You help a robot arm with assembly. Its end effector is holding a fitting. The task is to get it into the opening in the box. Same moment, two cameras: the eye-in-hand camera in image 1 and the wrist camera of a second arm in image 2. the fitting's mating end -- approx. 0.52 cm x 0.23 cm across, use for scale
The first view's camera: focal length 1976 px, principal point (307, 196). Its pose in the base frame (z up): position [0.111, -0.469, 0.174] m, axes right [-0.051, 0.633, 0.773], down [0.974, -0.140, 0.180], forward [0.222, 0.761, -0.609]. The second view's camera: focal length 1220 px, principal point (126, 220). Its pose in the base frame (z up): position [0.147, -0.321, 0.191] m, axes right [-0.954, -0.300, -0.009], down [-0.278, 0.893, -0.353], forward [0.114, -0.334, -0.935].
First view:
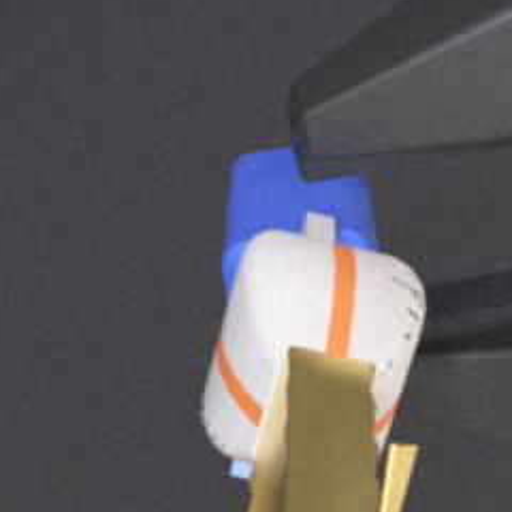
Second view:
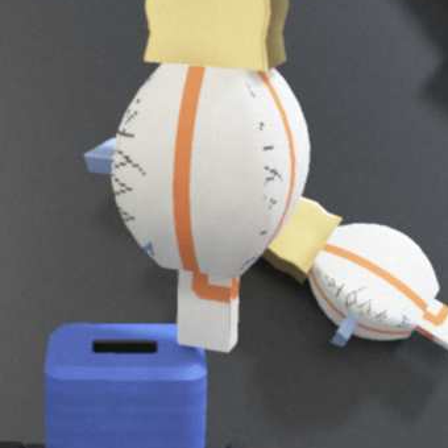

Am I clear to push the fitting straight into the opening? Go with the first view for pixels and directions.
Not yet. Twist the fitting 22.8° counterclockwise, as seen from its tail end. Move the fitting 8 mm farther from the camera. Then slide it straight in.
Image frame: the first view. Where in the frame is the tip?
(312, 242)
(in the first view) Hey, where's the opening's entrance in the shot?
(310, 322)
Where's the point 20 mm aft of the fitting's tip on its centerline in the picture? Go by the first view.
(311, 373)
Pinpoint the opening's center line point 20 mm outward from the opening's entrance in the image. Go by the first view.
(309, 460)
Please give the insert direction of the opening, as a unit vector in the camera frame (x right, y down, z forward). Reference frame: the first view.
[0.01, -0.44, 0.90]
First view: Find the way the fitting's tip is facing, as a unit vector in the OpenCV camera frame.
[0.01, -0.44, 0.90]
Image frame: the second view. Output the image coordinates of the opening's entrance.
(124, 346)
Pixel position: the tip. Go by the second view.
(206, 343)
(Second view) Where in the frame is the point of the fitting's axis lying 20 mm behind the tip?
(212, 135)
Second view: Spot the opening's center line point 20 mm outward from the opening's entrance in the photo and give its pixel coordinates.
(126, 140)
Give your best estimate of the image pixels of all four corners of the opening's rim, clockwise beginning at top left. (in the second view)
(94, 340), (154, 340), (155, 352), (94, 352)
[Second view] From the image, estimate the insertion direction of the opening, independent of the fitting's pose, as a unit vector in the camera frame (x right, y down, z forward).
[-0.01, 0.95, 0.31]
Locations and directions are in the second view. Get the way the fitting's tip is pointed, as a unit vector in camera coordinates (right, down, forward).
[-0.01, 0.95, 0.31]
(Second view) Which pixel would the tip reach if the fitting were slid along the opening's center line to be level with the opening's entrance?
(206, 352)
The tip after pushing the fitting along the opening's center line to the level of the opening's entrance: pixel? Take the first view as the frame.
(312, 237)
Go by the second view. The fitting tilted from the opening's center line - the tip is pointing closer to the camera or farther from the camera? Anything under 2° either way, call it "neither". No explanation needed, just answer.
neither
